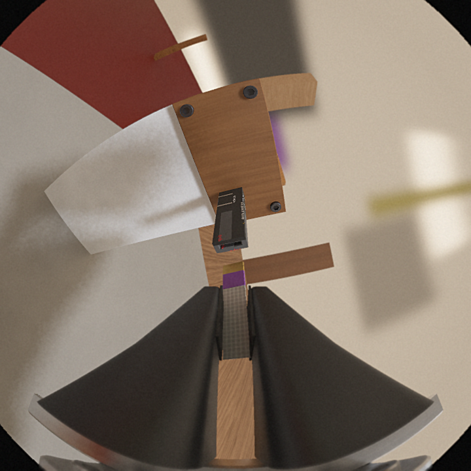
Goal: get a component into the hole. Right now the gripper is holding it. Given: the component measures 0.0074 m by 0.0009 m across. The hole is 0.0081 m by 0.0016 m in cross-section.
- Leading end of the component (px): (233, 264)
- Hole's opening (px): (230, 245)
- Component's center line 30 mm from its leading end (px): (236, 348)
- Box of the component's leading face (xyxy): [222, 261, 243, 267]
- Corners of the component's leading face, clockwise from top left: (222, 265), (242, 261), (243, 262), (223, 267)
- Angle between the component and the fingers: 13 degrees
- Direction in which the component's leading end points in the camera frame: [-0.03, -0.65, 0.76]
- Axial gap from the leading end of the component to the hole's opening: 5.3 mm
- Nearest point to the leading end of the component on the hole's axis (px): (230, 256)
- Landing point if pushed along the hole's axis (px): (233, 253)
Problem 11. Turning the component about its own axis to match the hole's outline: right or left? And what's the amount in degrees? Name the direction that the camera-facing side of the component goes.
Right, 3 degrees
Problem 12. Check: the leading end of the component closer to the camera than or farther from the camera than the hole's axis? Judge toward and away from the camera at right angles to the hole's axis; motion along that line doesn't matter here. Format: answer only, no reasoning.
Farther
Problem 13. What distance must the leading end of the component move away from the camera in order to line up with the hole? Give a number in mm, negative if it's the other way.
-4.2
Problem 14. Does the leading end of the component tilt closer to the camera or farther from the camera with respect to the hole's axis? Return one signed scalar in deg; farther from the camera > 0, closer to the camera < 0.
+1
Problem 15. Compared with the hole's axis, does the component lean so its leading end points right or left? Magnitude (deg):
Left, 2 degrees
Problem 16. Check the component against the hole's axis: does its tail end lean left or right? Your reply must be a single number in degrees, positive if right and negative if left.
+2
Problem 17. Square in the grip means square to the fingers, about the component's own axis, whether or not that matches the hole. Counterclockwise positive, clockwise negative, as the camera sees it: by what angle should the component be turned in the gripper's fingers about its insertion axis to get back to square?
-18°
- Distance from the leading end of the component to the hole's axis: 4.3 mm
